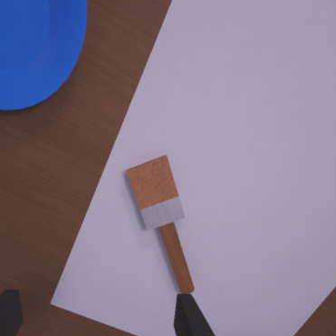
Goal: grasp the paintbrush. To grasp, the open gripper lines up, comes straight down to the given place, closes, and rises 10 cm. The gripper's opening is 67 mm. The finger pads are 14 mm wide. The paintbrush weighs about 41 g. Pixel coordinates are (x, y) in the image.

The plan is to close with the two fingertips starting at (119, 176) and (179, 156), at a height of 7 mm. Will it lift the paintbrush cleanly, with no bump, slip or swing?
Yes.
